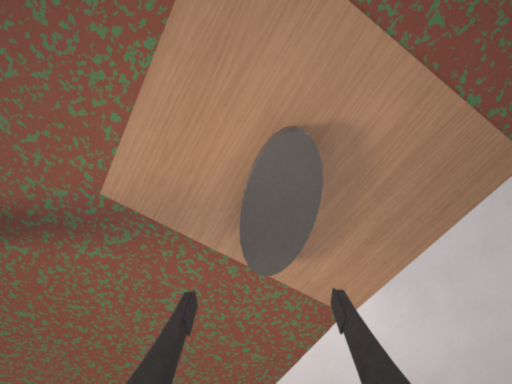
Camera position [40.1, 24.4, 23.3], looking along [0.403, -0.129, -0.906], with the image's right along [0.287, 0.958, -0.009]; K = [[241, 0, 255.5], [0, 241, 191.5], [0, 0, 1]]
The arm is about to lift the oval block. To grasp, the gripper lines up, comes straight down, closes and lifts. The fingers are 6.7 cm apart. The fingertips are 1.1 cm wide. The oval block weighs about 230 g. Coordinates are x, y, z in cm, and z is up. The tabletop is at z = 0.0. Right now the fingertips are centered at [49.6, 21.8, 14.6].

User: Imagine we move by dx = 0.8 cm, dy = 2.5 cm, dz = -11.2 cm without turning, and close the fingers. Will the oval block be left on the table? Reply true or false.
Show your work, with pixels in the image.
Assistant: Open fingertips: [253, 199] and [326, 197]
Their height above the table: 3.4 cm
Way in: clear.
Between the pads: nothing. They close 0.8 cm short of it.
Answer: true
